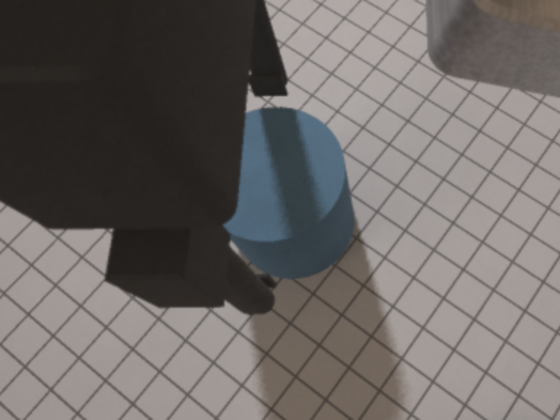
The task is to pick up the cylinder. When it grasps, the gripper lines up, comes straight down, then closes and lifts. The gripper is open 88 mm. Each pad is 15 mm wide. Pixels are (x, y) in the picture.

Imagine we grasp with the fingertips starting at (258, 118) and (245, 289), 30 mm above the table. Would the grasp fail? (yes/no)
no
